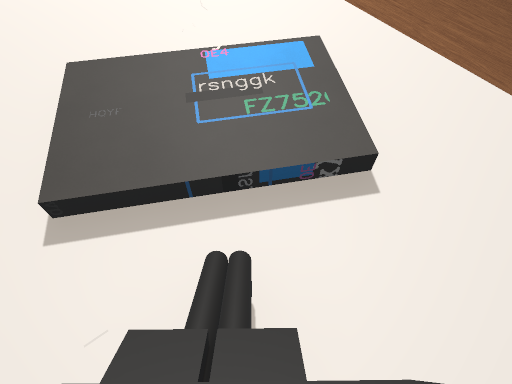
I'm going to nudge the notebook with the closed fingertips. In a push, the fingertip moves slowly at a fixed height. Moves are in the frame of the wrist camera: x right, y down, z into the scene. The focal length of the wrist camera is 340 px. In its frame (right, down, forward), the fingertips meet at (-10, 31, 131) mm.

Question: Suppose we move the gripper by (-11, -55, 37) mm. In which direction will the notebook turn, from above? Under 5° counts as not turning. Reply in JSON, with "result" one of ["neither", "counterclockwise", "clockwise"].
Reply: {"result": "neither"}

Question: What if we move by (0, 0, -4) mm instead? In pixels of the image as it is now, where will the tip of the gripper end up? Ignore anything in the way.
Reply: (228, 275)

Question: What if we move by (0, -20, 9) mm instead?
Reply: (230, 219)
